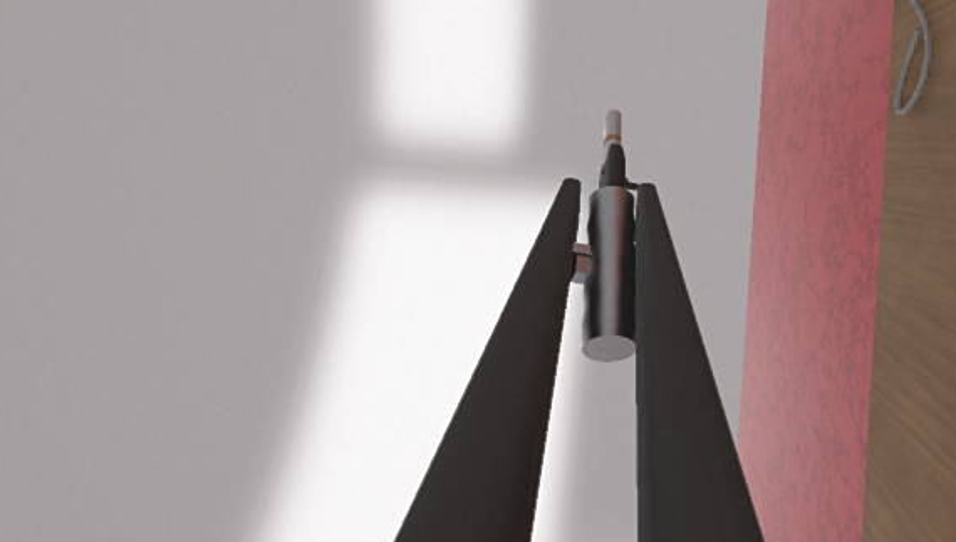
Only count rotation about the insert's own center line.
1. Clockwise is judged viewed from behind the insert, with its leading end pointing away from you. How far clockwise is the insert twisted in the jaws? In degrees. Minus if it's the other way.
15
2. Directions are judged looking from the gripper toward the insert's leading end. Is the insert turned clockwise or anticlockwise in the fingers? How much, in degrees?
Clockwise, 15 deg
